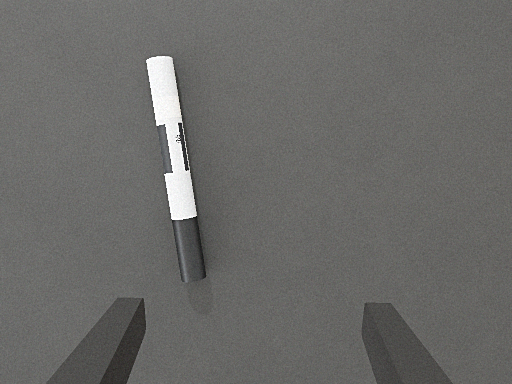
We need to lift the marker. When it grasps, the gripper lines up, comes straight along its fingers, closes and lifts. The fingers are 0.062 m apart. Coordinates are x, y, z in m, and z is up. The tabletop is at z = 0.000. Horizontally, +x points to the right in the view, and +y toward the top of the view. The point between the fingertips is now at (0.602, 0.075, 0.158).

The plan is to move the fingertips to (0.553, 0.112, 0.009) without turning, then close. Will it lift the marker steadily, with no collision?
Yes

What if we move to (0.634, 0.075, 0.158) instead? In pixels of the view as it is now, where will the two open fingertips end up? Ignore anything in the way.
(257, 312) and (475, 317)

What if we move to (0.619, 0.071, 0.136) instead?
(213, 300) and (397, 304)

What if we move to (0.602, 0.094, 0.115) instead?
(174, 224) and (335, 227)

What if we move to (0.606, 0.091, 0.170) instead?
(149, 269) and (393, 274)

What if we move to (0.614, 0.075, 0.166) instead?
(183, 322) and (415, 327)

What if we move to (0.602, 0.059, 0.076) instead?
(191, 283) and (319, 286)

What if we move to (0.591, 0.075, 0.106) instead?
(151, 266) and (303, 269)

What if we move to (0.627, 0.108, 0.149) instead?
(233, 195) and (440, 199)
